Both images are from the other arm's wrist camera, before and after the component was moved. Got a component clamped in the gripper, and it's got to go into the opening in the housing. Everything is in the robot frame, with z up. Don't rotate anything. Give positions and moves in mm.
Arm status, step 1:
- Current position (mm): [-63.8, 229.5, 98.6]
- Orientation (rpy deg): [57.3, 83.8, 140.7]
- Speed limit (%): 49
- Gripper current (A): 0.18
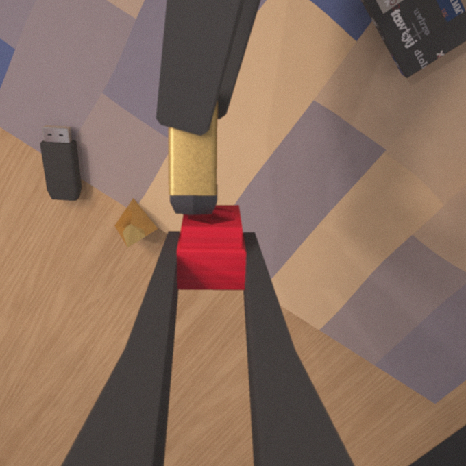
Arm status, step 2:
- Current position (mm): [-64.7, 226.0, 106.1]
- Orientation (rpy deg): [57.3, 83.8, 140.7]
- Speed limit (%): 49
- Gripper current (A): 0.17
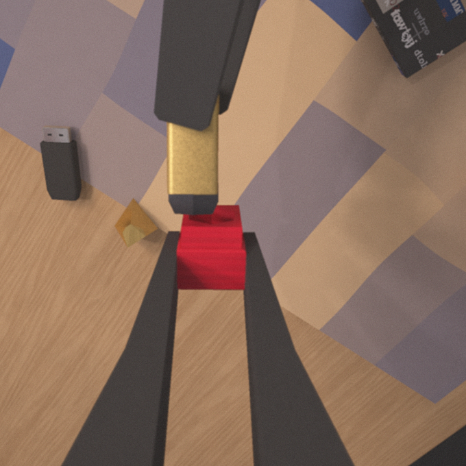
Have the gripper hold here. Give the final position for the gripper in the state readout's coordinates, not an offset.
[-64.7, 226.0, 106.1]
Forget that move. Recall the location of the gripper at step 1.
[-63.8, 229.5, 98.6]
